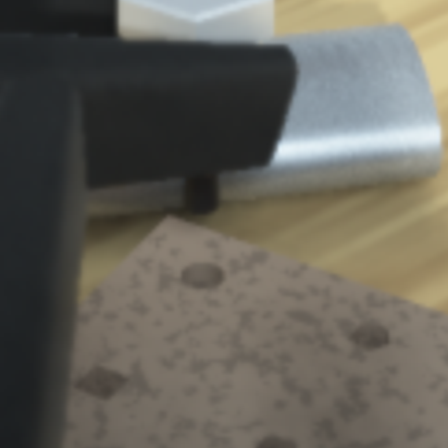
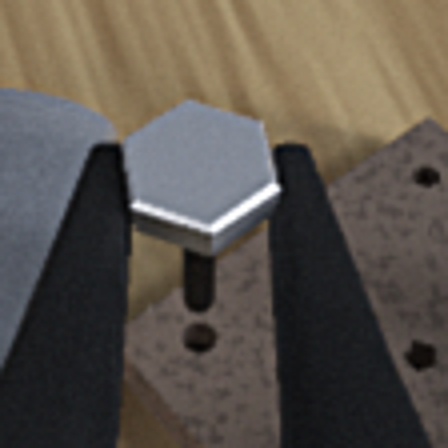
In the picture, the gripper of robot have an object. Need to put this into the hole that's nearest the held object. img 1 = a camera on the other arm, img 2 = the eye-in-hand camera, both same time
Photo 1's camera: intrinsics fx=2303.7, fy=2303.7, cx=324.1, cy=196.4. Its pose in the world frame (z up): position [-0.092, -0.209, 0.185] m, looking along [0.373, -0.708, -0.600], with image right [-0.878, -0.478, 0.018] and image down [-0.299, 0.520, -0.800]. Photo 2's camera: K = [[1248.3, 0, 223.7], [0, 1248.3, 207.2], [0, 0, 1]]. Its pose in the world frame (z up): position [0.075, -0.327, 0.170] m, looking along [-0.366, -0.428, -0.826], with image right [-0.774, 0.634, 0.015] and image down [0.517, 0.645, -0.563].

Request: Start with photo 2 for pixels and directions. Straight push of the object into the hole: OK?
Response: Yes. It's lined up and straight, so guide it straight in.
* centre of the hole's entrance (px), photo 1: (202, 275)
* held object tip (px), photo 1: (201, 203)
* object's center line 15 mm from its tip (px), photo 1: (199, 98)
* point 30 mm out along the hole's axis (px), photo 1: (199, 68)
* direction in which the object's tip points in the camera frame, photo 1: [-0.02, 0.80, 0.60]
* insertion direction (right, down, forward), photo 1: [-0.02, 0.80, 0.60]
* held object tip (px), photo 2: (199, 299)
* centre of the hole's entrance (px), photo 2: (199, 337)
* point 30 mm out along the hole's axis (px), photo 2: (198, 222)
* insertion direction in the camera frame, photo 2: [-0.01, 0.56, 0.83]
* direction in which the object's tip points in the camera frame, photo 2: [-0.02, 0.56, 0.83]
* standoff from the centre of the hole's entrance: 11 mm
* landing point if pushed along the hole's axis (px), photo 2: (199, 337)
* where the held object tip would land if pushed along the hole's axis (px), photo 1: (202, 275)
